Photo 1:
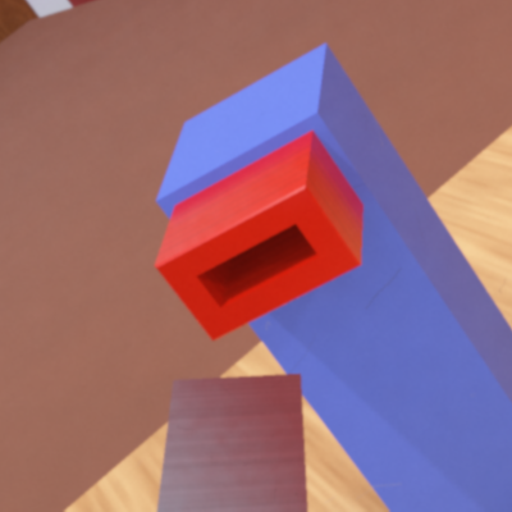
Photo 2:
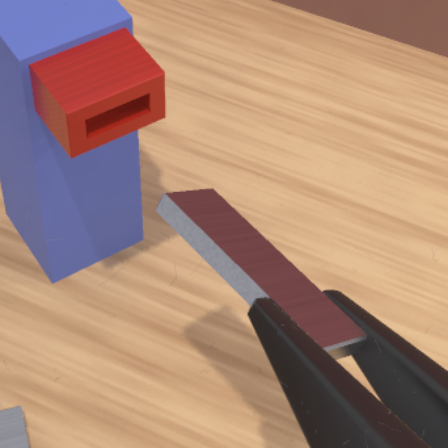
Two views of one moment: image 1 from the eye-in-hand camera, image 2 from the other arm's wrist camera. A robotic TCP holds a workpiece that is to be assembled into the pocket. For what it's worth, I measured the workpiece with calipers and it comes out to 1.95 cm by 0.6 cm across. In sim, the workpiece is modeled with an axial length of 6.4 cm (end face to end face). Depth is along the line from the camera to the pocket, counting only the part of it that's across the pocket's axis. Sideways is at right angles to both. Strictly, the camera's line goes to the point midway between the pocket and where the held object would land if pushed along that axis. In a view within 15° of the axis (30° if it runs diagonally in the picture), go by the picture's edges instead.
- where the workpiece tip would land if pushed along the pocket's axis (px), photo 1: (260, 270)

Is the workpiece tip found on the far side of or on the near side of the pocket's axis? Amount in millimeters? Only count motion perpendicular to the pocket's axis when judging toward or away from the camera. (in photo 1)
far side, 0.6 mm
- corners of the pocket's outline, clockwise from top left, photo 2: (85, 120), (149, 92), (150, 112), (86, 139)
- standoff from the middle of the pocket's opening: 36.5 mm
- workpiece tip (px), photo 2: (183, 197)
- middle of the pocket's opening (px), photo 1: (257, 266)

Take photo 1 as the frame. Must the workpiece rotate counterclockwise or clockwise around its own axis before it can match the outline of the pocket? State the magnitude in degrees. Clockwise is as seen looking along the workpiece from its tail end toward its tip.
counterclockwise, 31 degrees

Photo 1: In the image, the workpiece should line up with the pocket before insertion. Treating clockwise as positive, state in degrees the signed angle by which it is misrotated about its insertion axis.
+31°

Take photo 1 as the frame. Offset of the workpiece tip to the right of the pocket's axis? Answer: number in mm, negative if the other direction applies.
0.6
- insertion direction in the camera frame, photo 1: [0.00, -0.42, 0.91]
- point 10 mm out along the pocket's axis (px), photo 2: (135, 136)
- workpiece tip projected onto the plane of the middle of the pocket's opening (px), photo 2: (118, 118)

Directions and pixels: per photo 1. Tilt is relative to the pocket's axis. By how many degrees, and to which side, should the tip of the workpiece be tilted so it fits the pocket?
5° to the right
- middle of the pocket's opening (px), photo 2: (118, 116)
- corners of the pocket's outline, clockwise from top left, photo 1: (196, 276), (295, 223), (319, 257), (220, 308)
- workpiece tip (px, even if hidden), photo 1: (238, 390)
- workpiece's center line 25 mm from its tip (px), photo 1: (234, 492)
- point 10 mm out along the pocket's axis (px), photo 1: (252, 296)

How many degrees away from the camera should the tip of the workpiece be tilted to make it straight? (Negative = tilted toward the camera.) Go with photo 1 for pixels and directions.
-4°

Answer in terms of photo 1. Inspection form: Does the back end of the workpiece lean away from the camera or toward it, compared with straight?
The back end leans 4° toward the camera.
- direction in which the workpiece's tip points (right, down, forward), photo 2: [-0.65, -0.55, 0.52]
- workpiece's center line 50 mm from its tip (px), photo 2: (304, 315)

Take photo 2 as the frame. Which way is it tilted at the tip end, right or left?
left

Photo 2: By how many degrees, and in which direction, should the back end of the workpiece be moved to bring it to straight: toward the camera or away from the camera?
2°, toward the camera

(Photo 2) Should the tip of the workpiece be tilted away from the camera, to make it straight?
Yes
